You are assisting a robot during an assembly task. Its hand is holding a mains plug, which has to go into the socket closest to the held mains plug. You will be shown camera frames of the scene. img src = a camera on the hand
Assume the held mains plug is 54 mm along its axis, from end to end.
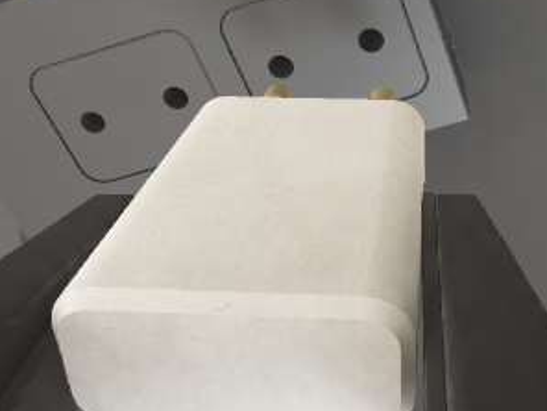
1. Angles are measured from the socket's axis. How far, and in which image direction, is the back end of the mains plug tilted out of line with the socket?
2° to the left
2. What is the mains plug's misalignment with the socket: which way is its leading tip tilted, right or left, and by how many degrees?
Right, 2 degrees
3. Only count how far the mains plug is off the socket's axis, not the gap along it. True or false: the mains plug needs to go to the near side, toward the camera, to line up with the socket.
True
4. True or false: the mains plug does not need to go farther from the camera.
True
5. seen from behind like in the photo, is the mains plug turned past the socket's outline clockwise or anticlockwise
clockwise
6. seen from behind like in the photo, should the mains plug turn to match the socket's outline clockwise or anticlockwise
anticlockwise
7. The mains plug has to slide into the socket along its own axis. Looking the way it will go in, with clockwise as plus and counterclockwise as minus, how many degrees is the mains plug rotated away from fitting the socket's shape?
+18°
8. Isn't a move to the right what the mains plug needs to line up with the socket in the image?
No
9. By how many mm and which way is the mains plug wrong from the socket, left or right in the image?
3.3 mm right
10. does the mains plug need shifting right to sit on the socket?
no
